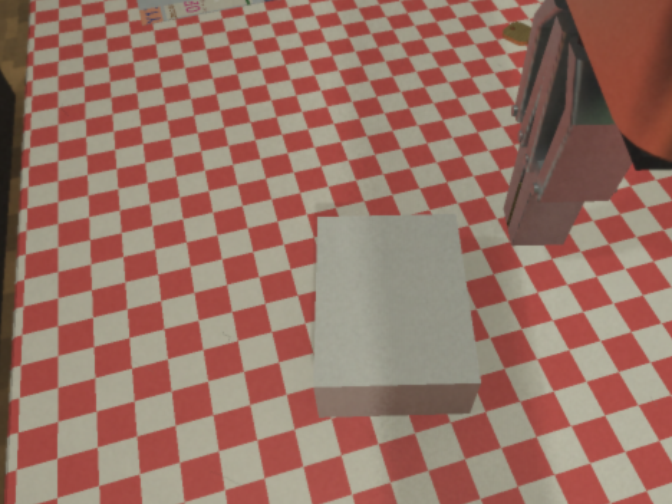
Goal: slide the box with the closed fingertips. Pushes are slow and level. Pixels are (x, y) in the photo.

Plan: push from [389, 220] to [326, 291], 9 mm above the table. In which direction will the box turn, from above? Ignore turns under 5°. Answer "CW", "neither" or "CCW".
CCW
